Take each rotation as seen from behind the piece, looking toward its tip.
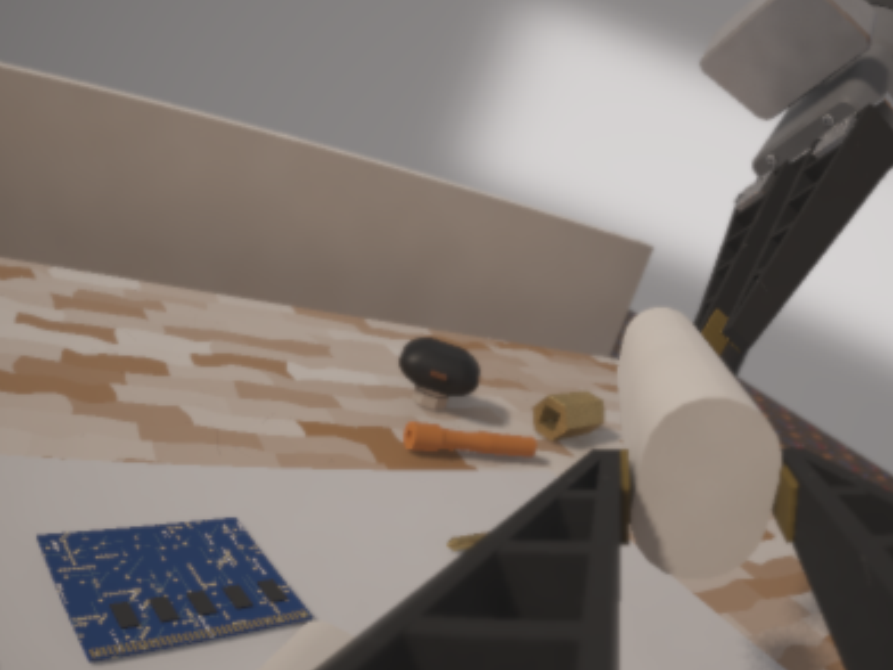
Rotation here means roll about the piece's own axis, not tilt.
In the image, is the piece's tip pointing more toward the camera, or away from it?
away

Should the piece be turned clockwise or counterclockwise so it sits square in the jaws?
counterclockwise
